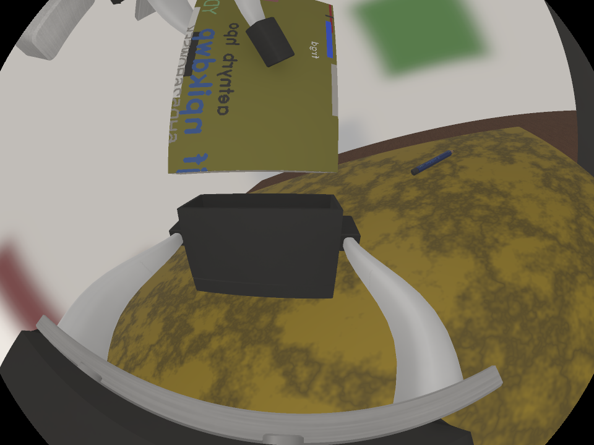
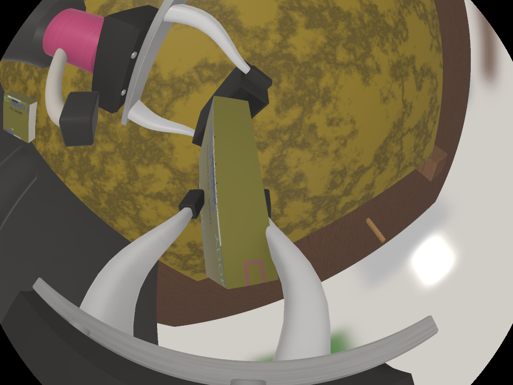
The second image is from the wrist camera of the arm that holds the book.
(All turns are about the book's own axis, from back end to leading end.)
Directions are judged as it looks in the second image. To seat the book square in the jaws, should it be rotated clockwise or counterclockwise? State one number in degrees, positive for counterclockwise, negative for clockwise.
23.1
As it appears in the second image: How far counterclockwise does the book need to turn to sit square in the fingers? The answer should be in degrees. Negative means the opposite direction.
23.1
